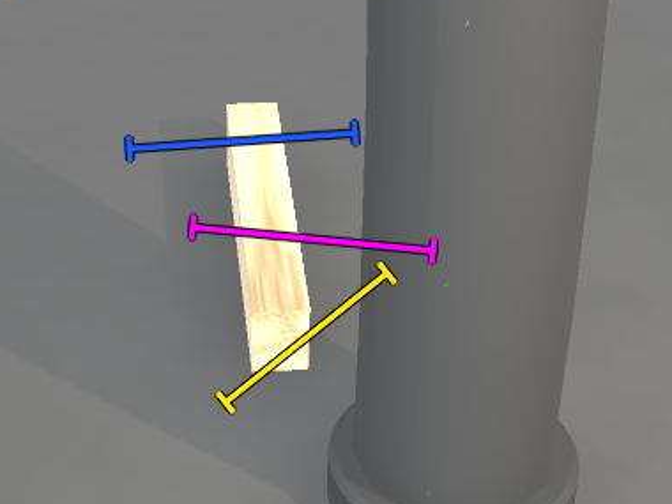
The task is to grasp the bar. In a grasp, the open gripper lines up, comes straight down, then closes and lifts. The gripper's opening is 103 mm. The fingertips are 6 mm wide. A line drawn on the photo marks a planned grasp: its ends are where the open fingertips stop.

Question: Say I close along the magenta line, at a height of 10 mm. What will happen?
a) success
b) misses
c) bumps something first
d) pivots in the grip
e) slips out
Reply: a
